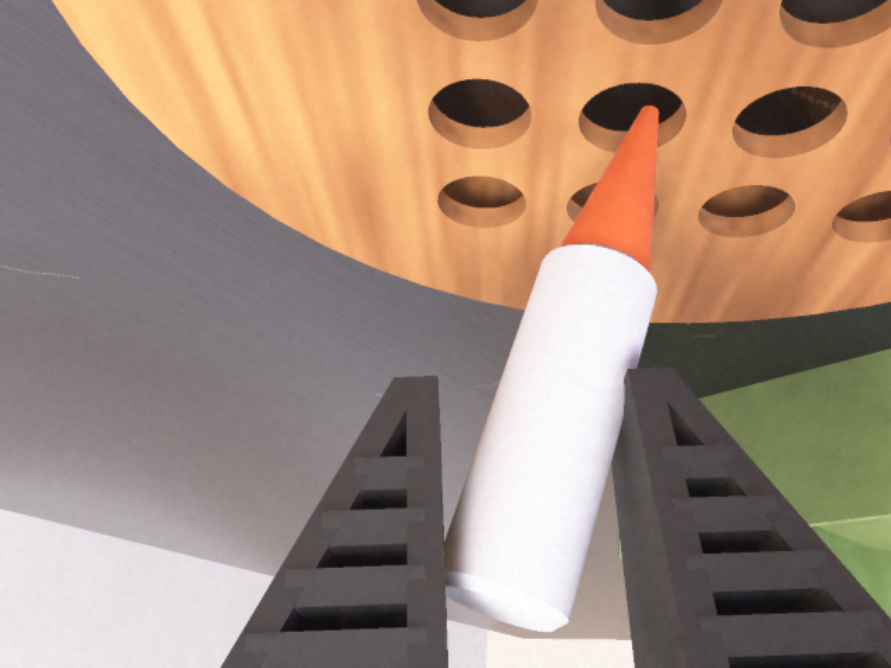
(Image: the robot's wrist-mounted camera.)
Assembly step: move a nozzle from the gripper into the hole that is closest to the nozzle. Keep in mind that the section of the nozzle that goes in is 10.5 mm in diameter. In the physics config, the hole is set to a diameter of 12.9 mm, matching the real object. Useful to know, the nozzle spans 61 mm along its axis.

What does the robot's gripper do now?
Swing the nozzle's rear end 14 deg right and 5 deg to the far side, pivoting on its leading end. Shift the nozzle 2.2 mm left and 1.6 mm to the far side. Then slide it straight in.
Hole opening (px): [631, 120]
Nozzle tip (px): [650, 112]
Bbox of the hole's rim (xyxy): [578, 82, 686, 153]
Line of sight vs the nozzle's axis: 46 deg
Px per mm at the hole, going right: 8.4
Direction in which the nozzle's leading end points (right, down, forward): [0.33, -0.84, 0.43]
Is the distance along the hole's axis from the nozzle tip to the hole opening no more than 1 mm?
Yes
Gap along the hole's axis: 0.4 mm
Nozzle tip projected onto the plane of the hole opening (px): [649, 109]
